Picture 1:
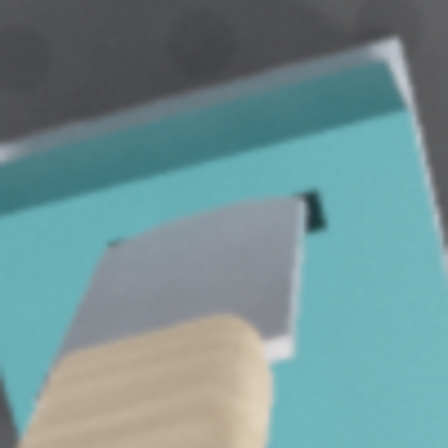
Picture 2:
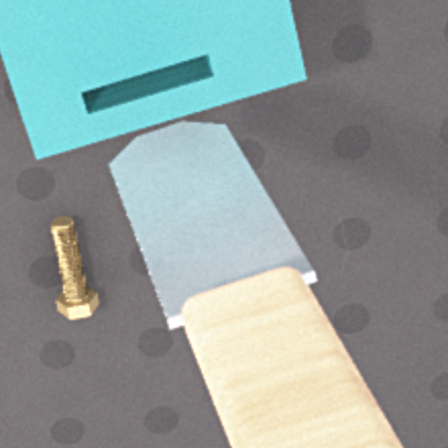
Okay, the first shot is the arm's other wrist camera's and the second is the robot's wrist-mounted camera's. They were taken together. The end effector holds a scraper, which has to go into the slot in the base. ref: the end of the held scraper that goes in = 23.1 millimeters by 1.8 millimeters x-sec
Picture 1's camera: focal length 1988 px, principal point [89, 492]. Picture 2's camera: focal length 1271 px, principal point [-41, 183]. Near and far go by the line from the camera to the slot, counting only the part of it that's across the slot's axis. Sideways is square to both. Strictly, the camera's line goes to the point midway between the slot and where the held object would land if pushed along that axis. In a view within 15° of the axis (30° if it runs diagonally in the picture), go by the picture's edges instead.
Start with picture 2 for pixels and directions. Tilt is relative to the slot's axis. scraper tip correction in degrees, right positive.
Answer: 3
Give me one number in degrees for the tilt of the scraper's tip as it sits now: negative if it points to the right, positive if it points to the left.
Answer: +3°
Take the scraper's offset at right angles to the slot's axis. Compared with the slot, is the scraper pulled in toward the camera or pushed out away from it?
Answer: Pushed out
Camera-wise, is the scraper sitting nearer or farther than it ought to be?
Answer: farther
